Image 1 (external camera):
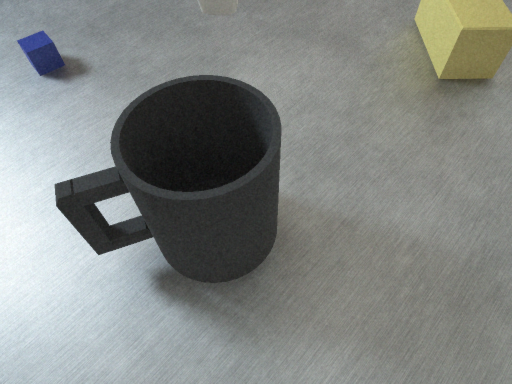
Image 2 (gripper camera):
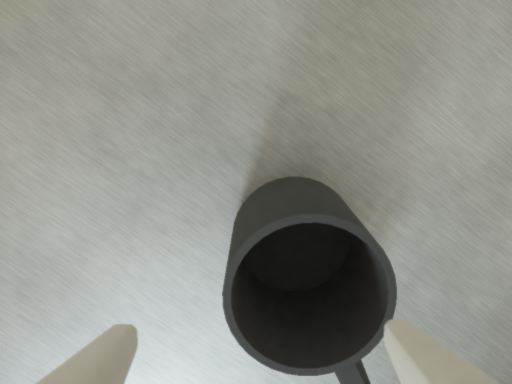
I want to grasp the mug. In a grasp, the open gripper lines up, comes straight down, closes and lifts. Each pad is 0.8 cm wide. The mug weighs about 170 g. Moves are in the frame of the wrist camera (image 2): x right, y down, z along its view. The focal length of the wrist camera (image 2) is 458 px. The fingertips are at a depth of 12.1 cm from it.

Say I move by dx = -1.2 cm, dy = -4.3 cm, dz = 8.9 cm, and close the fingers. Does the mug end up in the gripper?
No.

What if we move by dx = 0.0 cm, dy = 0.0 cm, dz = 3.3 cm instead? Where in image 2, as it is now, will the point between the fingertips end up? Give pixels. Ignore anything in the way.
[259, 304]

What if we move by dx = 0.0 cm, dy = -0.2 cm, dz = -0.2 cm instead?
[260, 329]

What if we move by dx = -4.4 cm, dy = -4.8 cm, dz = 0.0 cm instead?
[94, 150]

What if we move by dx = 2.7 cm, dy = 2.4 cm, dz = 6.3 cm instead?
[326, 345]

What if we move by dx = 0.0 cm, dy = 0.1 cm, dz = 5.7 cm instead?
[259, 292]

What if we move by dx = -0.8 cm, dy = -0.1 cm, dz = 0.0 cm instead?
[230, 331]

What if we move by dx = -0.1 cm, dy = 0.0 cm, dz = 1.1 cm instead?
[257, 322]

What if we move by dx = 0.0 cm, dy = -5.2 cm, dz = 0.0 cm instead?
[260, 137]
